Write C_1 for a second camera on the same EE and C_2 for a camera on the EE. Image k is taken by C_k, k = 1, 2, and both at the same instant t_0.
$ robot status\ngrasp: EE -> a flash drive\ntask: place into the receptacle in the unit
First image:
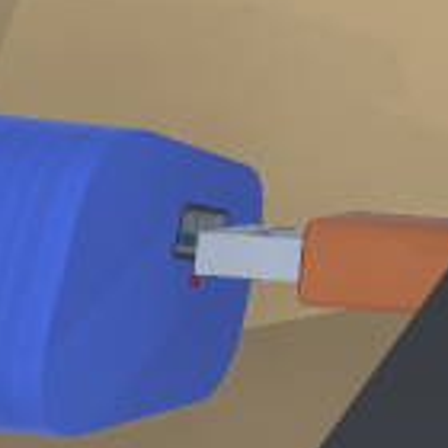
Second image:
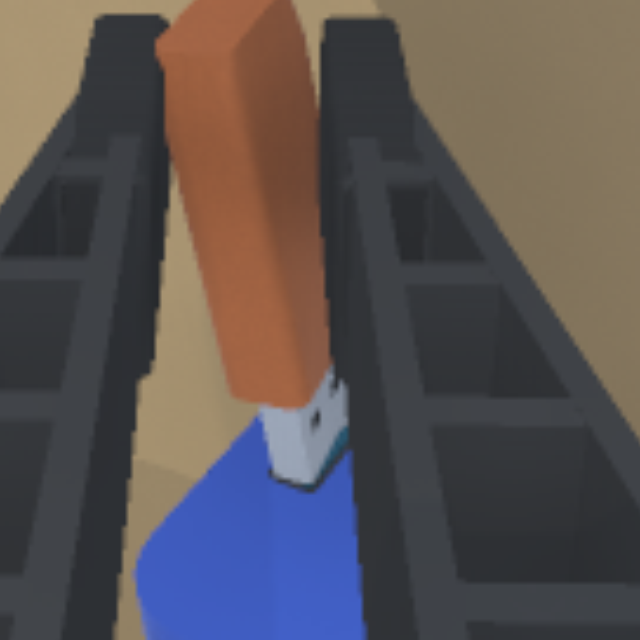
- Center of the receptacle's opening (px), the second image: (321, 445)
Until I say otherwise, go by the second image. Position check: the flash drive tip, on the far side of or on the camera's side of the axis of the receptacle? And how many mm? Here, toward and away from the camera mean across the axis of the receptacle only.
3 mm to the camera's side
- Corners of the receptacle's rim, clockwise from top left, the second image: (330, 404), (368, 417), (310, 489), (272, 474)
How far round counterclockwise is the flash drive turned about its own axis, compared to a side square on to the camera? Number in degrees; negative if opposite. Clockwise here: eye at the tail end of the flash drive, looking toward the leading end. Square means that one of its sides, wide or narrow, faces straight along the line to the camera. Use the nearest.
-32
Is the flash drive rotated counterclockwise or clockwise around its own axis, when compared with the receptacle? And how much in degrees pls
8° counterclockwise
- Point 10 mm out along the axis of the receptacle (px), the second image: (311, 370)
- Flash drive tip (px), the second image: (315, 439)
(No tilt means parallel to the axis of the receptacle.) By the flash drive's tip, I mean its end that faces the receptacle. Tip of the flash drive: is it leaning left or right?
Right.
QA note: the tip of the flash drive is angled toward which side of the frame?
Right
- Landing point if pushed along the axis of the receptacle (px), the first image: (189, 244)
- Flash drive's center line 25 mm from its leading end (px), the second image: (273, 251)
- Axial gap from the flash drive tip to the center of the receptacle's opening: 4 mm
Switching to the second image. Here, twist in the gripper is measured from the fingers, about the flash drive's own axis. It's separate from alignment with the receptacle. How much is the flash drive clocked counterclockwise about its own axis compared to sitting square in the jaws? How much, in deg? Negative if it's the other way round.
-25
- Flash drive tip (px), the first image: (221, 247)
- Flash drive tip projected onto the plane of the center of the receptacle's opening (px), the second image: (318, 466)
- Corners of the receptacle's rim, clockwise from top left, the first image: (185, 207), (226, 215), (218, 256), (175, 252)
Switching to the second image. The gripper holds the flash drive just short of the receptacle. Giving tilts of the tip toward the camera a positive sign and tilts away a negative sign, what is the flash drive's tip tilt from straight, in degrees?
-3°
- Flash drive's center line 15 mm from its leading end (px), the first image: (354, 257)
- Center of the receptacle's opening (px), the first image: (202, 233)
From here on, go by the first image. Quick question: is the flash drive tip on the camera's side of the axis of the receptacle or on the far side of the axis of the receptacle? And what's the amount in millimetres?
3 mm to the camera's side
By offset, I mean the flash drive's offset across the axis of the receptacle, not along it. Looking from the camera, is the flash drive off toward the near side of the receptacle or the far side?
Near side
